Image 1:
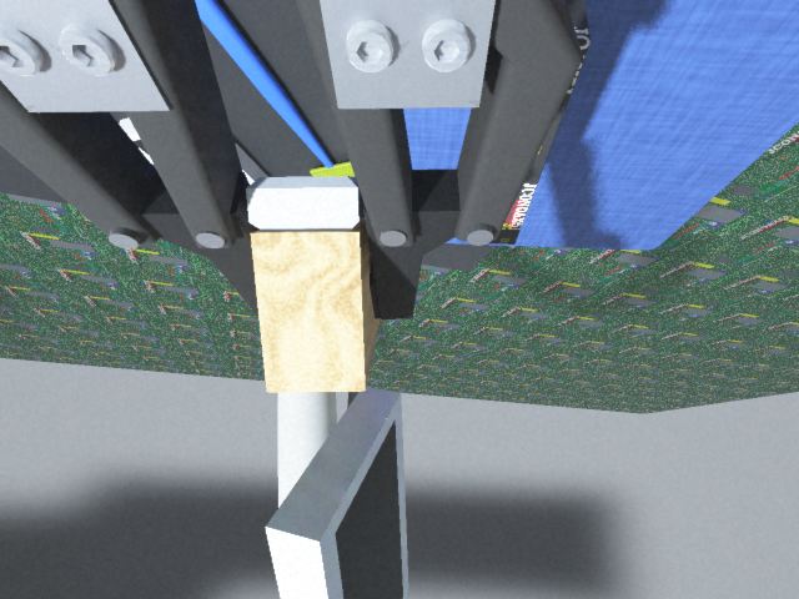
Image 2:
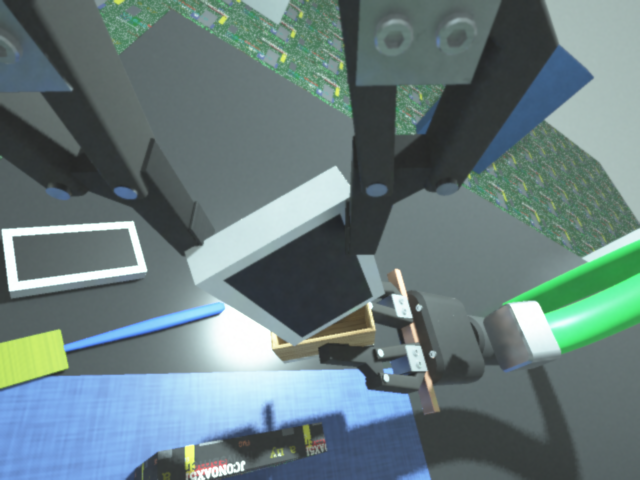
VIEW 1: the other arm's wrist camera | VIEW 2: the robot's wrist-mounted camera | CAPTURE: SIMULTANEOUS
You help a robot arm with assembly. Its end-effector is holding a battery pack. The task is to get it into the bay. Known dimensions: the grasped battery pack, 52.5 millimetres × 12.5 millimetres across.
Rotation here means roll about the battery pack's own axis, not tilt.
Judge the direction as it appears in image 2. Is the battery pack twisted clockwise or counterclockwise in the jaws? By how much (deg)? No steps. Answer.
counterclockwise, 27°
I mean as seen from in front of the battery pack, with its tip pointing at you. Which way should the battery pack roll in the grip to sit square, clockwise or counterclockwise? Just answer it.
counterclockwise
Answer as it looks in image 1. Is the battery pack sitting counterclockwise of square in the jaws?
no
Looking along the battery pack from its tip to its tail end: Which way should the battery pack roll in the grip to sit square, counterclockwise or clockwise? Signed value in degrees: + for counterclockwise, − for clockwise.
27
